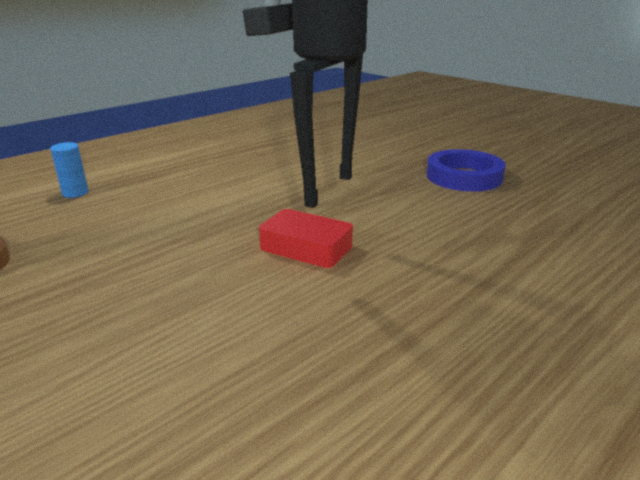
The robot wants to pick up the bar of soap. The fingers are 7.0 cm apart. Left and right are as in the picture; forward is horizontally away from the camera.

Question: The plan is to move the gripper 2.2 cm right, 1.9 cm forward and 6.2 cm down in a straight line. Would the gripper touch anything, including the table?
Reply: Yes.
